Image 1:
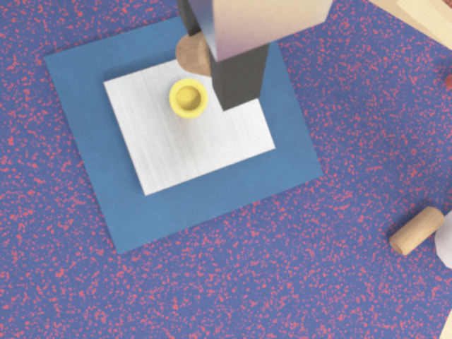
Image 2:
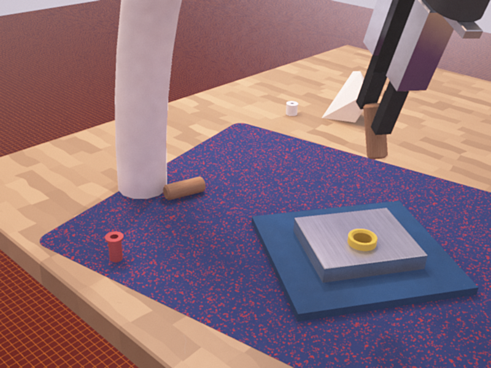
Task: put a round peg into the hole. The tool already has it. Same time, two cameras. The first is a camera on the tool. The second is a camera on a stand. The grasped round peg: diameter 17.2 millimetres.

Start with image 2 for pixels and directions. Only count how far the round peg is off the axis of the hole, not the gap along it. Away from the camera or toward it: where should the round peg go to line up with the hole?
Away from it
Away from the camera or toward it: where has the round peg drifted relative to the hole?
Toward it
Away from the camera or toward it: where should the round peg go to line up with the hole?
Away from it
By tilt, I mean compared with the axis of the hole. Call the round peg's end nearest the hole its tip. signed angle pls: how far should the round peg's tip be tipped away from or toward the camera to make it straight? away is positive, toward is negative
+16.0°
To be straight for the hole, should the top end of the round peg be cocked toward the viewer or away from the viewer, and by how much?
Toward the viewer, 16.0°
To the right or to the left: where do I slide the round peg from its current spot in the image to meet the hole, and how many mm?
To the left, 2 mm
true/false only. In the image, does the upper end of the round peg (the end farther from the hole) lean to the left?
true
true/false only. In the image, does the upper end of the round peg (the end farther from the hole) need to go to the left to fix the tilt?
false
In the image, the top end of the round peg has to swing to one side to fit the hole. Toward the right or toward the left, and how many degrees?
Toward the right, 12.6°
